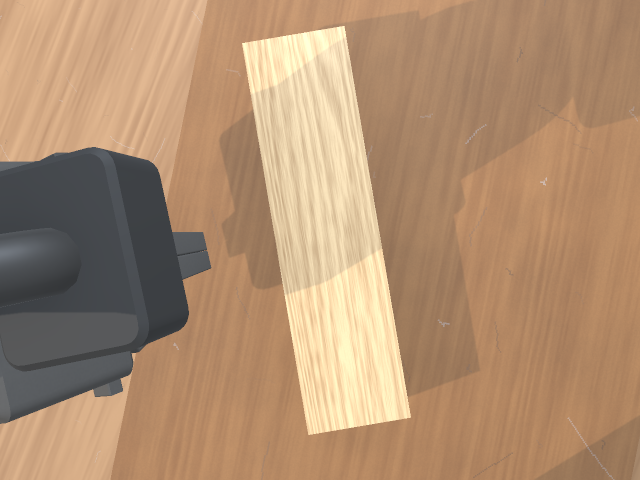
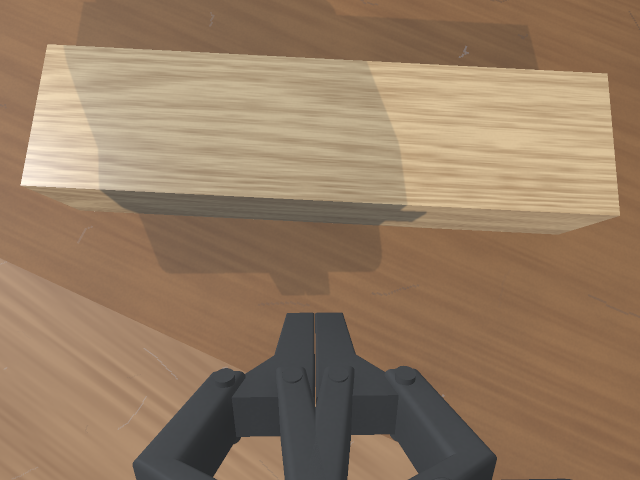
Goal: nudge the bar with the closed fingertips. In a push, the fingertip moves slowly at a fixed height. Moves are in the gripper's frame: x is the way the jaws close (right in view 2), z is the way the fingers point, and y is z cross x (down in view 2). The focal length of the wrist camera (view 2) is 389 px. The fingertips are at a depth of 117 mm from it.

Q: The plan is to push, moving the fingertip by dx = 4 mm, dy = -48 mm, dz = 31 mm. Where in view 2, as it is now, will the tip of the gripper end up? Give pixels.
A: (325, 148)

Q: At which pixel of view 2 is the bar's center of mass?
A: (323, 147)

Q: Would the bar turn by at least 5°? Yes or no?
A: No

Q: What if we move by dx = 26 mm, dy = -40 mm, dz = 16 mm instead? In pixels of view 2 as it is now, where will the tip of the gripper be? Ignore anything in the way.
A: (400, 186)

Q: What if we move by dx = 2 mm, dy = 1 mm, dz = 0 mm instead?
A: (322, 332)

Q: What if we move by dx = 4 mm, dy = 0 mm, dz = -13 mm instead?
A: (331, 357)
